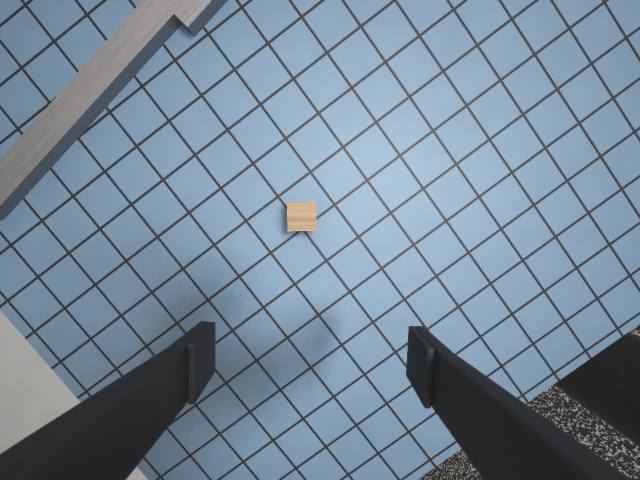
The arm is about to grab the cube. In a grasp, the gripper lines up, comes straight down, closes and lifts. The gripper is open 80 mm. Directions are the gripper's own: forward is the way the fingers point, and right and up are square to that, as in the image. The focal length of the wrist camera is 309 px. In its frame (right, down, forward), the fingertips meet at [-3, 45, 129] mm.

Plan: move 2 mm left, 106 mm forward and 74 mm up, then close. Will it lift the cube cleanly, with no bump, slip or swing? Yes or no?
No

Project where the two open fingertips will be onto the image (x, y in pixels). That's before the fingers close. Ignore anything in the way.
[258, 188] and [367, 191]

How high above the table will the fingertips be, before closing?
7 mm

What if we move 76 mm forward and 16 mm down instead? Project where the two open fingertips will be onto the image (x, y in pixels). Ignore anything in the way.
[252, 320] and [372, 322]

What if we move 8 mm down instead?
[215, 366] and [405, 369]

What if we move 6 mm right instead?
[231, 347] and [422, 350]

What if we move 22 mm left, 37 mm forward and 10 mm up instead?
[196, 296] and [346, 300]
